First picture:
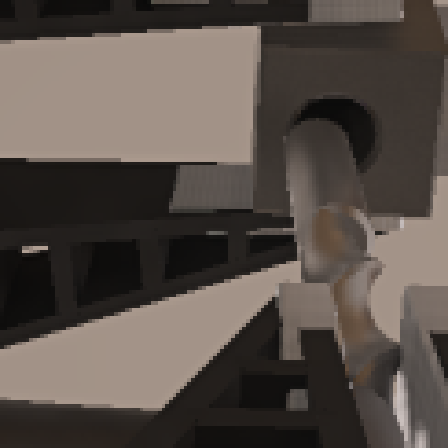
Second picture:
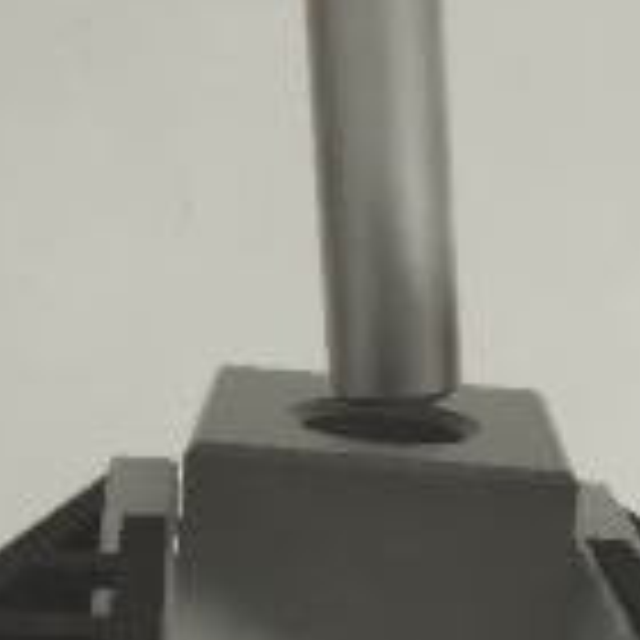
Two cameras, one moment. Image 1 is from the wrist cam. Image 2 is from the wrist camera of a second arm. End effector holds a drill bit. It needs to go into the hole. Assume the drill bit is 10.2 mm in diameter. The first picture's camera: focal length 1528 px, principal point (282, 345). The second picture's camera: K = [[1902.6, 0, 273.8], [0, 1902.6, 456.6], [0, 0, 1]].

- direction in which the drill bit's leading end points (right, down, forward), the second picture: [0.07, 0.97, 0.24]
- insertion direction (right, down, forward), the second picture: [-0.07, 0.96, 0.25]
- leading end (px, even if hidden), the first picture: (316, 148)
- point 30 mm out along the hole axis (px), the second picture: (420, 25)
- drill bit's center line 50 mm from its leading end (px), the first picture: (340, 264)
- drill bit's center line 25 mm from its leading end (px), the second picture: (377, 61)
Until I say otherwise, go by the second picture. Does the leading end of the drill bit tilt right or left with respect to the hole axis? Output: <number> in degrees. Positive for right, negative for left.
+8
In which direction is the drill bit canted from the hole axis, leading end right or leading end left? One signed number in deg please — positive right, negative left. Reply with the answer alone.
+8
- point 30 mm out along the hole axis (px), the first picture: (346, 228)
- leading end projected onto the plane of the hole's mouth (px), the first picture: (315, 141)
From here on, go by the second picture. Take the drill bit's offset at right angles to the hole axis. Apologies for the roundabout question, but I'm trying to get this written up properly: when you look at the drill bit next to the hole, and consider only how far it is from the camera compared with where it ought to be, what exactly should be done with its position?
Move it farther from the camera
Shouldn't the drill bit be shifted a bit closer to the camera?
No
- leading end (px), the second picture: (396, 396)
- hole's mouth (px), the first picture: (334, 138)
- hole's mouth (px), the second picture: (384, 420)
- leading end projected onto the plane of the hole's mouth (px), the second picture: (393, 429)
